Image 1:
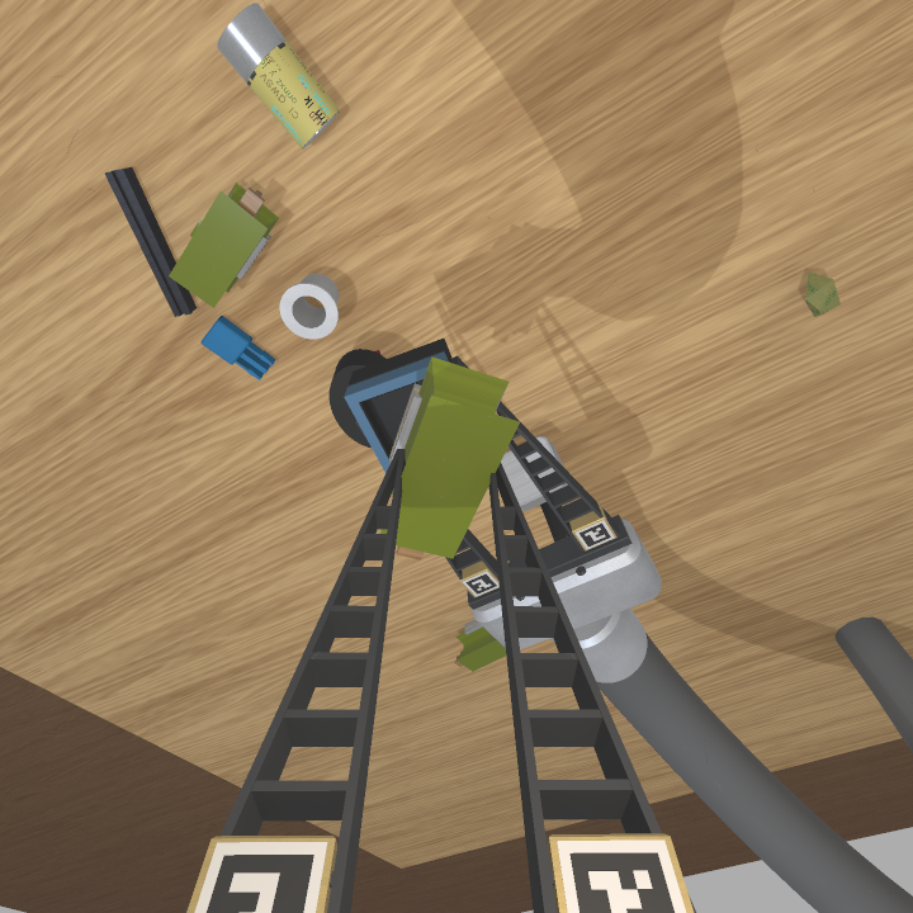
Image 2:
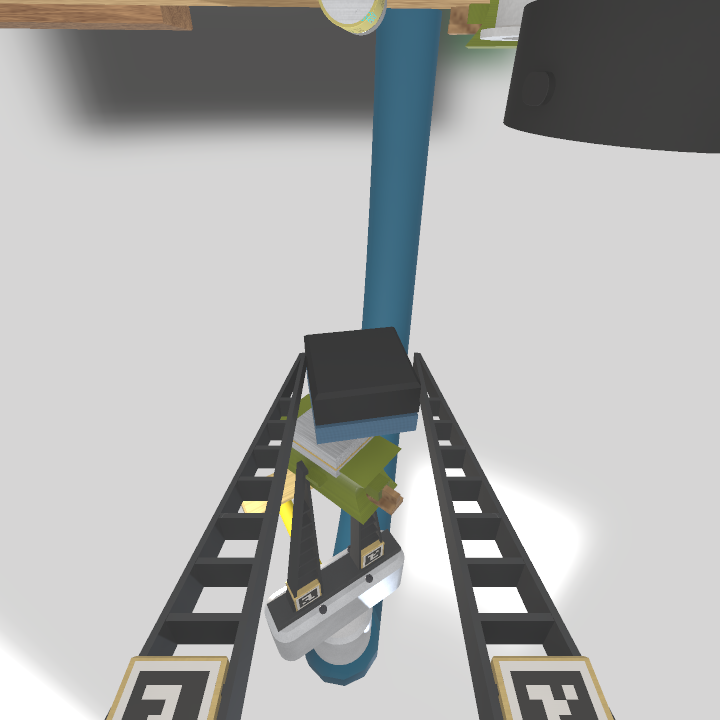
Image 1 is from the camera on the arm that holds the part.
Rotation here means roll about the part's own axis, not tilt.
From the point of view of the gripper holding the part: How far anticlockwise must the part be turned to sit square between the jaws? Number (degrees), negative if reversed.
18.7
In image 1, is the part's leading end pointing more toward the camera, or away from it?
Away
